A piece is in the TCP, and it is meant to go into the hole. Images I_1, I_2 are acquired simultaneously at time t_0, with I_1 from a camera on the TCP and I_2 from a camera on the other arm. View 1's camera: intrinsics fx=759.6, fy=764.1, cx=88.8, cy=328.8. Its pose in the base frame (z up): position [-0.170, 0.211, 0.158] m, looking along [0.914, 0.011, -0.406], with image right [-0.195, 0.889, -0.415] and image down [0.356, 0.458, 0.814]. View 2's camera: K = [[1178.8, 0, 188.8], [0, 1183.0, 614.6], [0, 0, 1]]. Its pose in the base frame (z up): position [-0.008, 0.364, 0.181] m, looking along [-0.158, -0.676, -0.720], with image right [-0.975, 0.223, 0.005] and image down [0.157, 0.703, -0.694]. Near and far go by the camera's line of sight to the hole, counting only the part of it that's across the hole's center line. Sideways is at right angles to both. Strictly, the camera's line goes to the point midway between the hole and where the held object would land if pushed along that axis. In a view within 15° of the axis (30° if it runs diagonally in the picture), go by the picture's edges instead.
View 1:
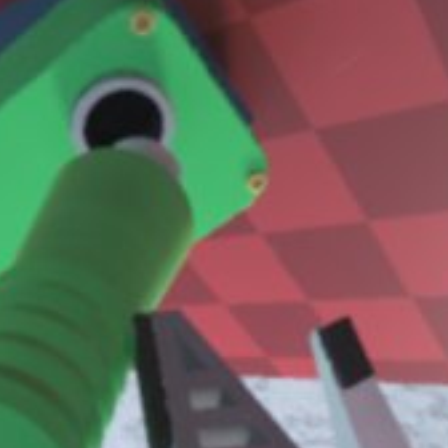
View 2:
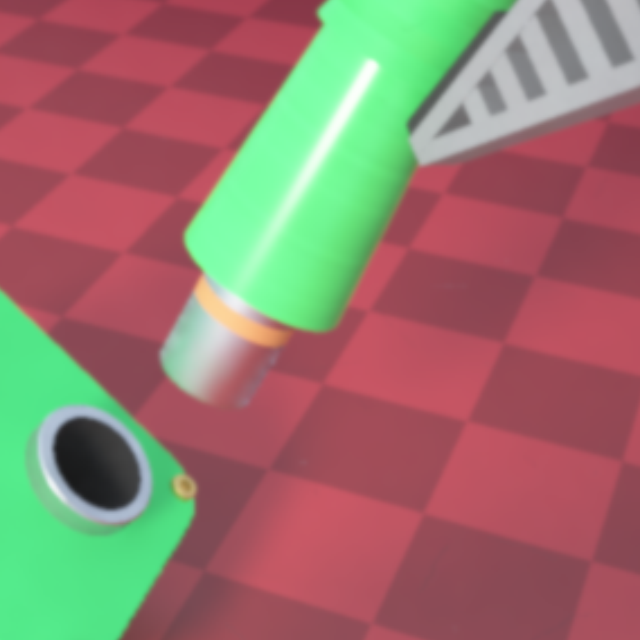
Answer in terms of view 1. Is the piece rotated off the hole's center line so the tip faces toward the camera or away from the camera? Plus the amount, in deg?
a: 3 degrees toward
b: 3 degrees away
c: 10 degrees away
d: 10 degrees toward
c

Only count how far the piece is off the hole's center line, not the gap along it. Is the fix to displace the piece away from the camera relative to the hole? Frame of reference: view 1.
Yes

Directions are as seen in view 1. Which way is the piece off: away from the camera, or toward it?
toward

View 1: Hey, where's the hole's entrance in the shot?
[123, 129]

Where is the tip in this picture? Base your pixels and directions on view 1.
[142, 177]

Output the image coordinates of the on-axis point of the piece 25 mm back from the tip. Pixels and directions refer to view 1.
[110, 235]

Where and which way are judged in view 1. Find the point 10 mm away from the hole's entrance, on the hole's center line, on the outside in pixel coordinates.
[130, 148]

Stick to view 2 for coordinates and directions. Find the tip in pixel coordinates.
[204, 378]

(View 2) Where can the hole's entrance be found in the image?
[97, 463]

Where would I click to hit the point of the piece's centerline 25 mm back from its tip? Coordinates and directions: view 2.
[281, 245]

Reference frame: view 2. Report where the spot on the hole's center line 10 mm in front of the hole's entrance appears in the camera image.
[128, 436]

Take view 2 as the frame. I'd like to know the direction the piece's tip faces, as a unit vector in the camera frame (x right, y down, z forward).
[-0.46, 0.69, 0.57]

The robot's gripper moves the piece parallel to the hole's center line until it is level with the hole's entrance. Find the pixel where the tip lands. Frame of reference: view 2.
[108, 460]

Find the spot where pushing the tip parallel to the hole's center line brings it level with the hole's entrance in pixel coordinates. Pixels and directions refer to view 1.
[122, 117]

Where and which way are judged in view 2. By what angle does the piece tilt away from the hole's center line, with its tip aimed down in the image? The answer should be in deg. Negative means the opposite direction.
18

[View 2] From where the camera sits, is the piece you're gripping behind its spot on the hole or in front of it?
Behind
